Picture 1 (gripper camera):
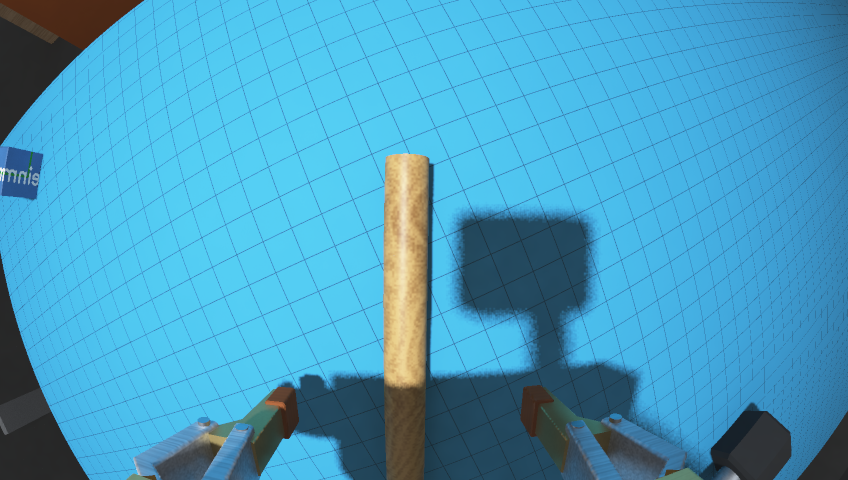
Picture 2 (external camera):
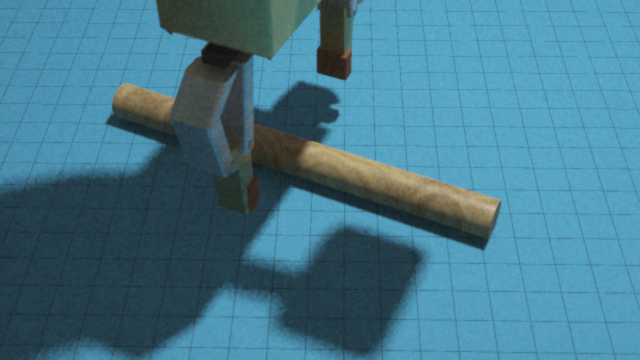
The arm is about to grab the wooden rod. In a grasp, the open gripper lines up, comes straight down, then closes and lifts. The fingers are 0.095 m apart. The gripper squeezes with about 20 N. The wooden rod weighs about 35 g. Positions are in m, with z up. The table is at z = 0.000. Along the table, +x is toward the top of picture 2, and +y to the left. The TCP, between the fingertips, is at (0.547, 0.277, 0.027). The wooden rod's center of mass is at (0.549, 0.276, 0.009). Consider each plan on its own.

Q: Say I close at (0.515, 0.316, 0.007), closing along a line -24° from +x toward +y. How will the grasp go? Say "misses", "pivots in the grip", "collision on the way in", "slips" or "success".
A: collision on the way in

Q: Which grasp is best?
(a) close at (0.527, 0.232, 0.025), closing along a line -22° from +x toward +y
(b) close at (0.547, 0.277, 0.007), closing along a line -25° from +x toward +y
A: (b)

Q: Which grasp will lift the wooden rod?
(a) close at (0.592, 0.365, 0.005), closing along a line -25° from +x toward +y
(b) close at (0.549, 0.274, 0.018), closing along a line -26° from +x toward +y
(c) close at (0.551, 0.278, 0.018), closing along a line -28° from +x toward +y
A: (a)
